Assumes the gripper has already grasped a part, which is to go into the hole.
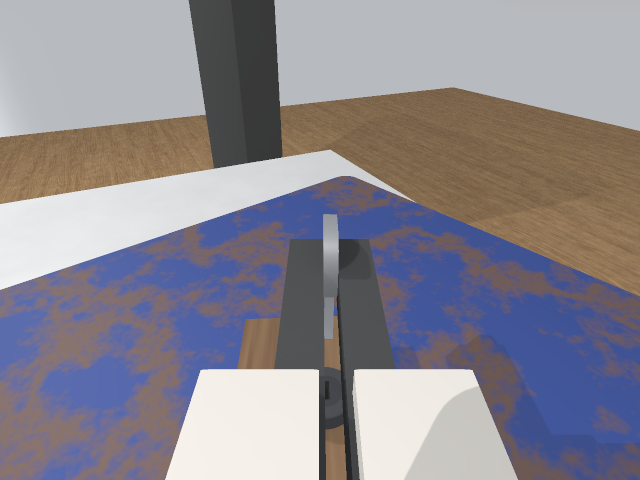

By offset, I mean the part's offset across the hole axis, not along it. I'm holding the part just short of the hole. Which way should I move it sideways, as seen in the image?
Left.
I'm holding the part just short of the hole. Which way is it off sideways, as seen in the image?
Right.
